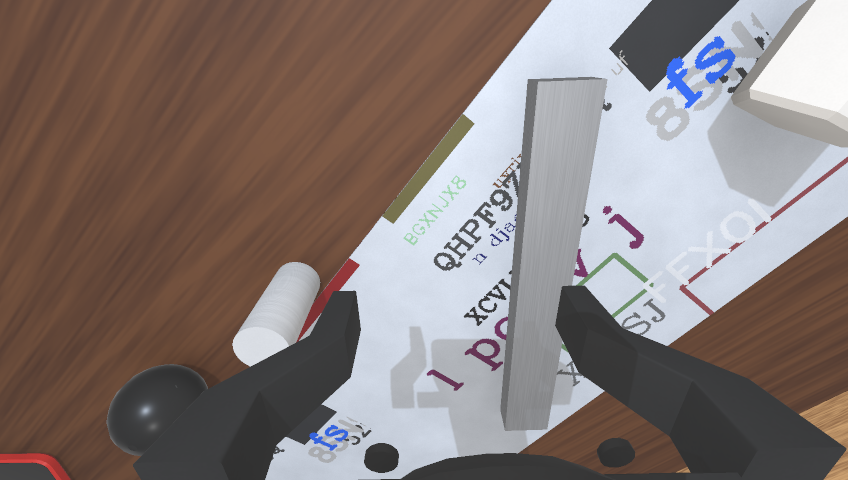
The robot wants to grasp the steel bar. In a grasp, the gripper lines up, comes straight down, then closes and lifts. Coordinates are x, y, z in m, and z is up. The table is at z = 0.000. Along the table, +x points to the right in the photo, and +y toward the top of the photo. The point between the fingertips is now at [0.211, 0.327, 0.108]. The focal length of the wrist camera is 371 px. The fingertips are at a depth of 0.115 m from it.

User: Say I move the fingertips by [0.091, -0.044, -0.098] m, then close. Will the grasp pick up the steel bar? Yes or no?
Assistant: No
